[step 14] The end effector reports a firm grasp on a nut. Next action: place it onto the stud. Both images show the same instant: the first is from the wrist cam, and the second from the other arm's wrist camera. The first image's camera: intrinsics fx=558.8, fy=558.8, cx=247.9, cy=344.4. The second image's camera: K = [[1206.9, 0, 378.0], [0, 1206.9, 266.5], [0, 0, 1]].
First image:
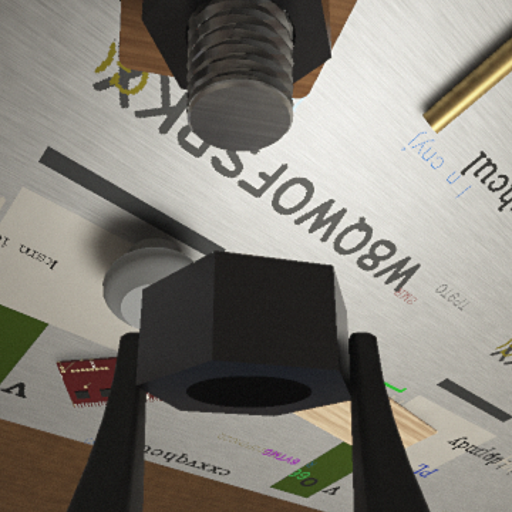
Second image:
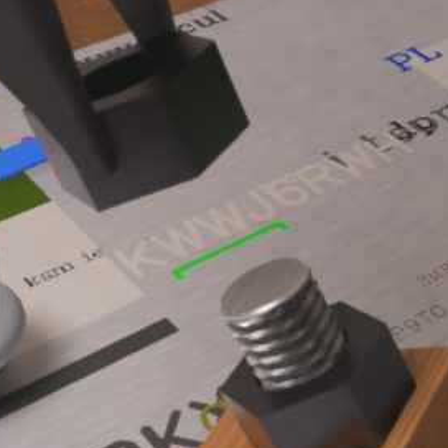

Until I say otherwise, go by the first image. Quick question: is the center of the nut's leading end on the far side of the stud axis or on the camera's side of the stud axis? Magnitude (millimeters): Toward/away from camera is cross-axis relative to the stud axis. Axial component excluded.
far side, 7.0 mm

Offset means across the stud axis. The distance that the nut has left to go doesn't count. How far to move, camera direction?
7.0 mm toward the camera.
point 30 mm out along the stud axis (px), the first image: (239, 249)
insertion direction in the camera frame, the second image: [0.39, 0.80, 0.45]

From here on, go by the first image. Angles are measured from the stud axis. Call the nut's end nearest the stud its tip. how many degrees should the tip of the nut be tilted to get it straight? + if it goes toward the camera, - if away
+4.2°

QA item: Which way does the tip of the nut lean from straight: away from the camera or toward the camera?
The tip leans 4.2° away from the camera.
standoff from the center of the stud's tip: 38.3 mm
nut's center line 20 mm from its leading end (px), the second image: (118, 77)
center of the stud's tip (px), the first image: (240, 121)
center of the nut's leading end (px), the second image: (156, 158)
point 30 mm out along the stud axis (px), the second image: (203, 177)
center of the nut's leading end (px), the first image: (249, 299)

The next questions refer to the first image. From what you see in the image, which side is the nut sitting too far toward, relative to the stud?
The right

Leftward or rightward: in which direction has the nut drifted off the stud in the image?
Rightward
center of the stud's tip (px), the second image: (262, 284)
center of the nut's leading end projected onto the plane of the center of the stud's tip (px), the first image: (249, 141)
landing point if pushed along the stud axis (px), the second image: (234, 296)
